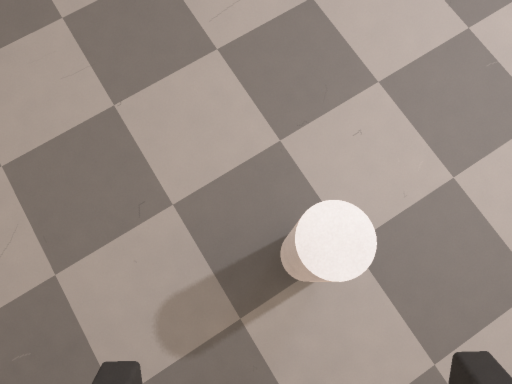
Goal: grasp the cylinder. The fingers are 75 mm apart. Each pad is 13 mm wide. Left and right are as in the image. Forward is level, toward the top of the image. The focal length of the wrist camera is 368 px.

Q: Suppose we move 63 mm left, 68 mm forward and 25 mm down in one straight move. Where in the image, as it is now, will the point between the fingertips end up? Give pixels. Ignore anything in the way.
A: [105, 153]

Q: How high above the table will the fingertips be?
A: 44 mm

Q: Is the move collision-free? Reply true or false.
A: false

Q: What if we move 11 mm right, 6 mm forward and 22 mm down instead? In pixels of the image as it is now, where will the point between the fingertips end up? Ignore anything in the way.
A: [324, 341]

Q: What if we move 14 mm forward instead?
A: [295, 323]
